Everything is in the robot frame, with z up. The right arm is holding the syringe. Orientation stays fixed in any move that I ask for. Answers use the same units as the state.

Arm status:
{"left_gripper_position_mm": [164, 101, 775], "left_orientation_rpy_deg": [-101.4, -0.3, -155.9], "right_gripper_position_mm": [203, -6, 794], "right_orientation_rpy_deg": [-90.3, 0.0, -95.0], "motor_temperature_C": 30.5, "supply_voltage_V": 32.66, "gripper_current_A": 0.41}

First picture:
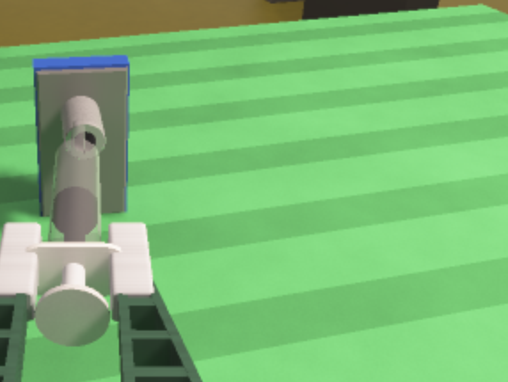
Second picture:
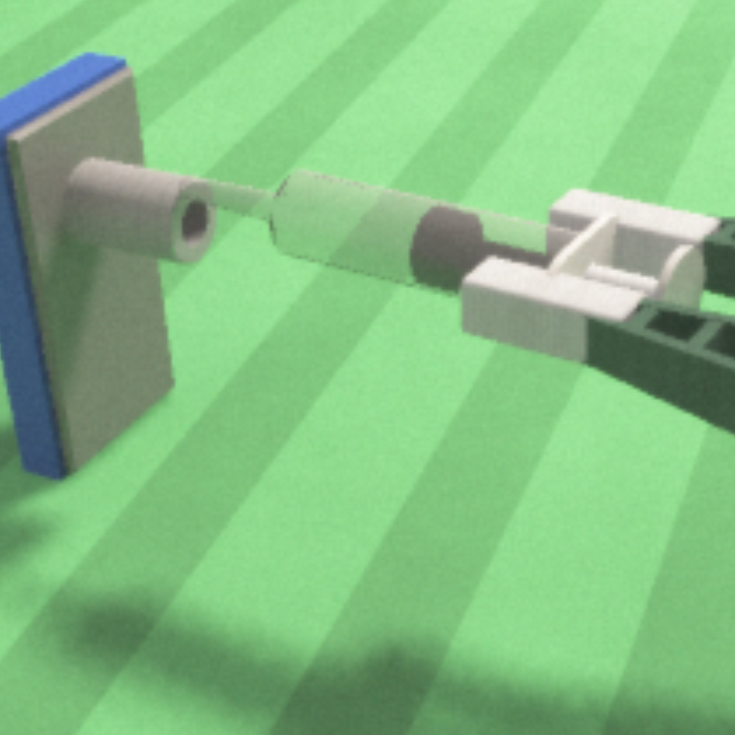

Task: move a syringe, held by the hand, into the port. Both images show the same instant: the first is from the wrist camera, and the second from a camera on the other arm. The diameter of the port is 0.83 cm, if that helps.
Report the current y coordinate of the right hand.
-6
